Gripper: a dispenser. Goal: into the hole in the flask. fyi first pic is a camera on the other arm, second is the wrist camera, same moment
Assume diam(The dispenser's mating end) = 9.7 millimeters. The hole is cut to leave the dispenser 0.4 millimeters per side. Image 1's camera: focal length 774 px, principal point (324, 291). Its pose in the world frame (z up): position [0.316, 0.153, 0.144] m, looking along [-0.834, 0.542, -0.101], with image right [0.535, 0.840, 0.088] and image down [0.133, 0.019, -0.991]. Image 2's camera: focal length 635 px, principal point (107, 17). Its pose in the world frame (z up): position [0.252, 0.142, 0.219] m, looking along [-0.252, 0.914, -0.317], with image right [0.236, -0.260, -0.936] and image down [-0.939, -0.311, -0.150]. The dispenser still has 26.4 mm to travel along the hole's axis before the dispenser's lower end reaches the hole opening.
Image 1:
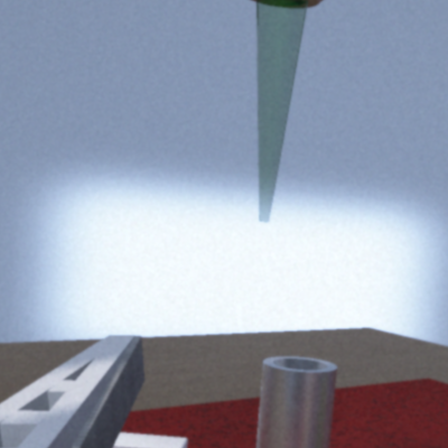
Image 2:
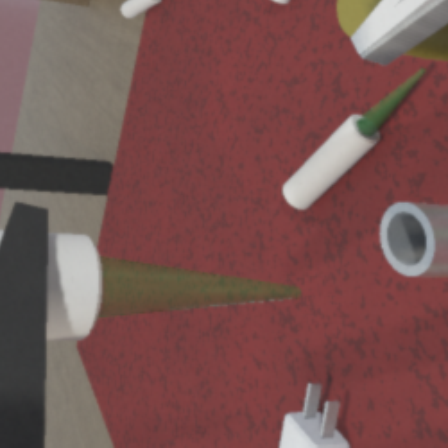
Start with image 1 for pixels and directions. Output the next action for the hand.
Move the dispenser 9.3 mm right and 5.0 mm to the near side. Then guide it straight in.
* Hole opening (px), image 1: (300, 364)
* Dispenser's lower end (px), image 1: (263, 221)
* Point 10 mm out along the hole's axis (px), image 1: (304, 312)
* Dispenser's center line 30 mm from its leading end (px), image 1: (276, 63)
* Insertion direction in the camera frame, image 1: [-0.09, 0.99, 0.10]
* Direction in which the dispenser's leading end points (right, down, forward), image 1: [-0.09, 0.99, 0.13]
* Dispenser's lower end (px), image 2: (297, 292)
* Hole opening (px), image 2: (406, 238)
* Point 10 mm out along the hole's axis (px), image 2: (366, 236)
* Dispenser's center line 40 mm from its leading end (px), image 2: (97, 286)
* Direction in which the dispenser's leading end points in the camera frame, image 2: [0.93, 0.17, 0.33]
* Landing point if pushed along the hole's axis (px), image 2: (409, 294)
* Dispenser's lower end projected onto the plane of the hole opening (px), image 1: (253, 355)

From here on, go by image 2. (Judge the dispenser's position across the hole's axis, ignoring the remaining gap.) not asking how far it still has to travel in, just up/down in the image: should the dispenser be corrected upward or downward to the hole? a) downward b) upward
b

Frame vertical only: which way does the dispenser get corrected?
Toward the top
